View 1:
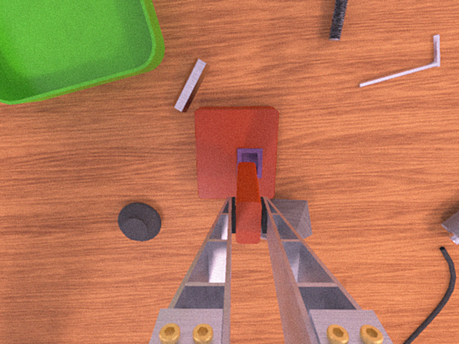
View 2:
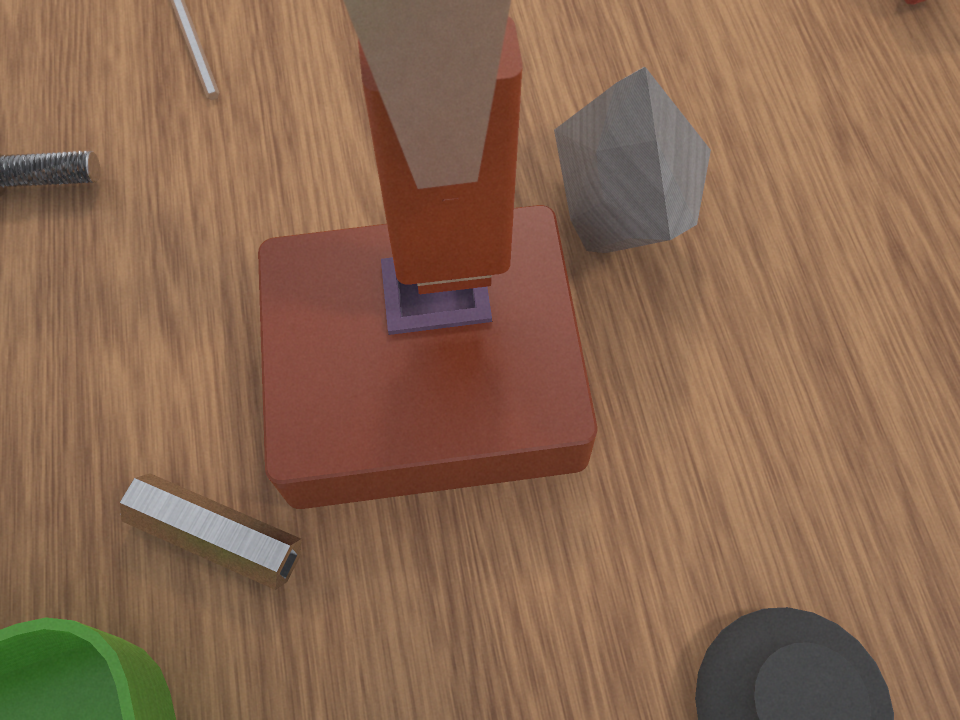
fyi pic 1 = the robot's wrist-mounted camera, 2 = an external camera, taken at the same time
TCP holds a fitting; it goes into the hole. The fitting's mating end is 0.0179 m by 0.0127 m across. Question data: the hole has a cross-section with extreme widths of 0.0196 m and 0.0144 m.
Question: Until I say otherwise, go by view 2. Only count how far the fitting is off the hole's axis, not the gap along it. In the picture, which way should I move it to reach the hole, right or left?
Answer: left

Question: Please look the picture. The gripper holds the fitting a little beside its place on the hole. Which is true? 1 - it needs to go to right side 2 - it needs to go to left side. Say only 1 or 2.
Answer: 2

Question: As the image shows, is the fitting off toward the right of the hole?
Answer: Yes

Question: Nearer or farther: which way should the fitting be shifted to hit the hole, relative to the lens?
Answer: Farther
